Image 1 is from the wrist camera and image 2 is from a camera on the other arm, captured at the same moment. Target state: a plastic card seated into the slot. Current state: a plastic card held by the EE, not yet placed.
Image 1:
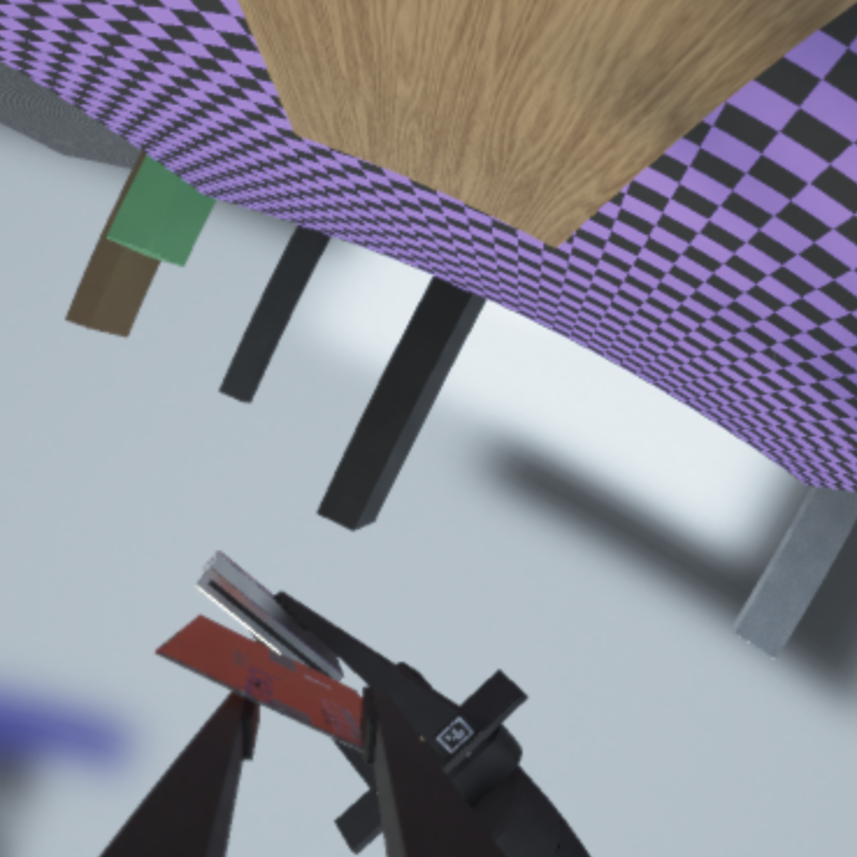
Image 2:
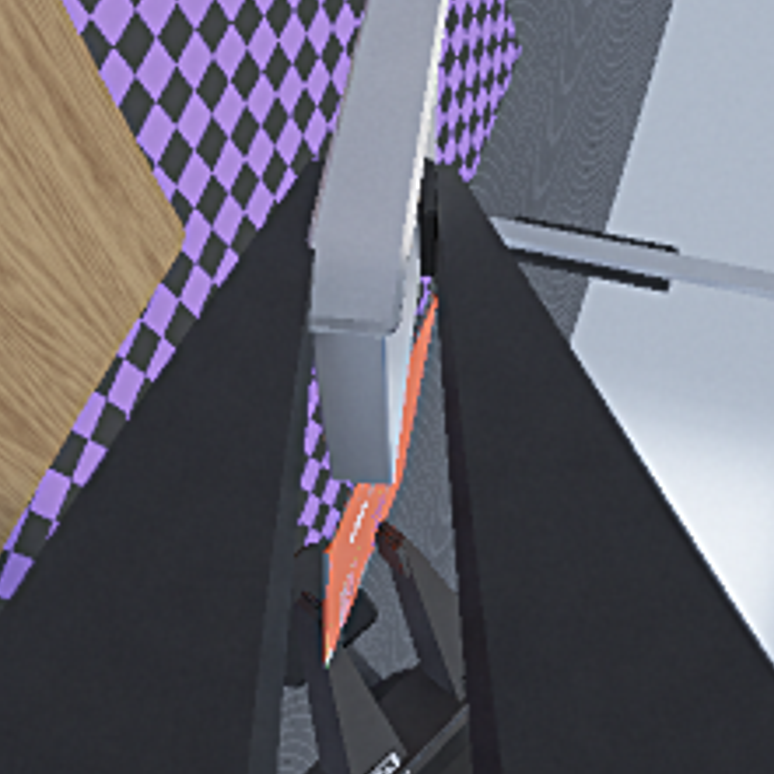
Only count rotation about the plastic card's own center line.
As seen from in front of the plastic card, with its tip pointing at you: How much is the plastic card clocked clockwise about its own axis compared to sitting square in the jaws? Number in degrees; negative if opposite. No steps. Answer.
-24
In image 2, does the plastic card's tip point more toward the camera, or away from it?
Toward
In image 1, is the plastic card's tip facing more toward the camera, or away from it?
Away
